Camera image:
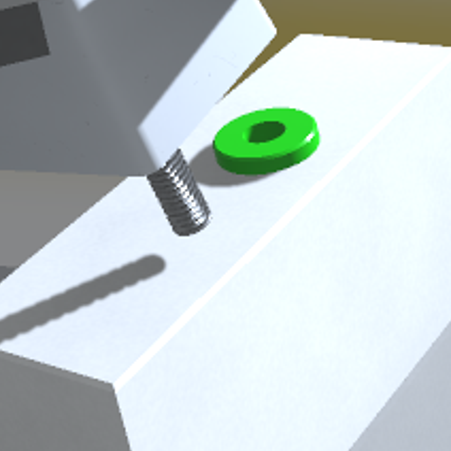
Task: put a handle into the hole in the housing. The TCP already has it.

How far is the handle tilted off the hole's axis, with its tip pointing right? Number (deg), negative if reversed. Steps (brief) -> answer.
Tip at (193, 223)
30 mm back along its center line: (103, 43)
If it were straight, that would be at (144, 26)
The difference has a component of 43.6 px left
At about 7.58 px/mm, that's 43.6 / 7.58 = 5.8 mm
Its tail end leans asin(5.8 / 30) = 11° that way, so its tip points right
Answer: 11

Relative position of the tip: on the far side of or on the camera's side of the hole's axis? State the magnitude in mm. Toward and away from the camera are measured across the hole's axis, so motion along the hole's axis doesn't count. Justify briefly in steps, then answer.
Tip at (193, 223), hole at (264, 131)
Gap along the axis ≈ 0.7 mm
Pushed straight in, it lands at (194, 227)
Its miss has a component of 76.7 px towards the camera
Scale that way ≈ 3.32 px/mm
Offset = 76.7 / 3.32 = 23.1 mm
Answer: Camera's side, 23.1 mm

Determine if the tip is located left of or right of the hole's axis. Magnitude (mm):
Left, 13.1 mm
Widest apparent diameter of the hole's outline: 44 px
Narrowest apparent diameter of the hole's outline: 20 px
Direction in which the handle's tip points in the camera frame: [0.40, 0.86, 0.31]
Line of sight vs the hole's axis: 63 deg
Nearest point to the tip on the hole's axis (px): (263, 128)
